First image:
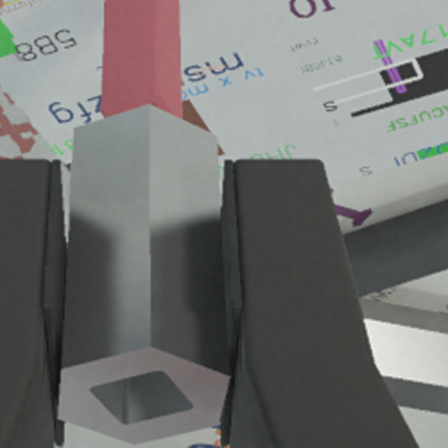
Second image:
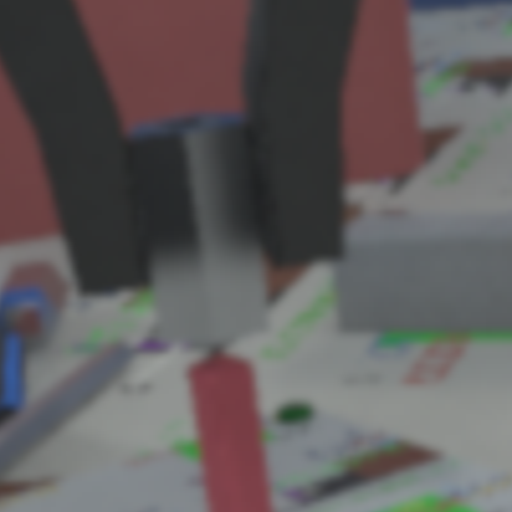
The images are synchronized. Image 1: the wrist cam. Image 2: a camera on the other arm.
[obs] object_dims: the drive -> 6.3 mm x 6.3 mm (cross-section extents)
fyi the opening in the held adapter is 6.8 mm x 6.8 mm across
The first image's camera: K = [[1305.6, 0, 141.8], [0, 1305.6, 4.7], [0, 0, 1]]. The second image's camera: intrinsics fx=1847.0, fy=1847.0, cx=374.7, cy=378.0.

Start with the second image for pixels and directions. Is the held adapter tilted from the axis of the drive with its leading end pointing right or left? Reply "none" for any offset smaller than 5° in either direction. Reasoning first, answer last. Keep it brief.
Leading end at [215, 330]
20 mm back along its center line: [193, 170]
If it were straight, that would be at [192, 170]
The difference has a component of 0.5 px right
At about 8.38 px/mm, that's 0.5 / 8.38 = 0.1 mm
Its tail end leans asin(0.1 / 20) = 0° that way
So: none
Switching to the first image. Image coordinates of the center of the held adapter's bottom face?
[142, 156]
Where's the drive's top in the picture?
[141, 125]
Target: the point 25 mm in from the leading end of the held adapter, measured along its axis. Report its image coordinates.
[142, 390]
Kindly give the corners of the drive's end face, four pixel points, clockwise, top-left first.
[105, 117], [155, 101], [177, 134], [129, 148]
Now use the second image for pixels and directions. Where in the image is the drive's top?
[219, 360]
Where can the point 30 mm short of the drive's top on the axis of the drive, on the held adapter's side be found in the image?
[185, 119]
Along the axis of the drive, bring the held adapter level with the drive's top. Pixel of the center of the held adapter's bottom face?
[219, 360]
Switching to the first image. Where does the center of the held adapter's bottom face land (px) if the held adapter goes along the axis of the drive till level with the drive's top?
[142, 125]
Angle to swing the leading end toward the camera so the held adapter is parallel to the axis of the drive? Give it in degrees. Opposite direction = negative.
0
